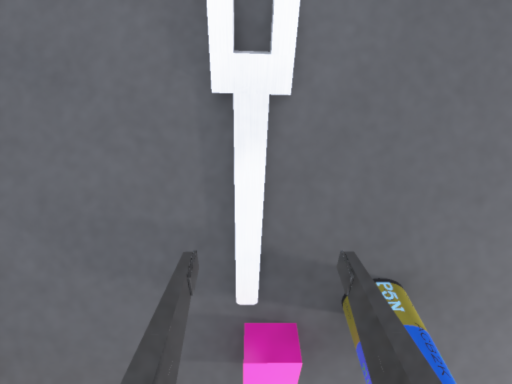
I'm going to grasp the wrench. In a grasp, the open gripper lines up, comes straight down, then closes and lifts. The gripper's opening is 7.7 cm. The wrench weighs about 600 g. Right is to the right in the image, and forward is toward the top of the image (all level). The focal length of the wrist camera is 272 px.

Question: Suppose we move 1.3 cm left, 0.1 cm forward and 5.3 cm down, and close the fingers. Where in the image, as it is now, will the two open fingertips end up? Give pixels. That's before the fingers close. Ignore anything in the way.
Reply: (191, 201) and (300, 201)

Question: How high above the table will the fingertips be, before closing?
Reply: 2.2 cm

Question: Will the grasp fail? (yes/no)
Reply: yes
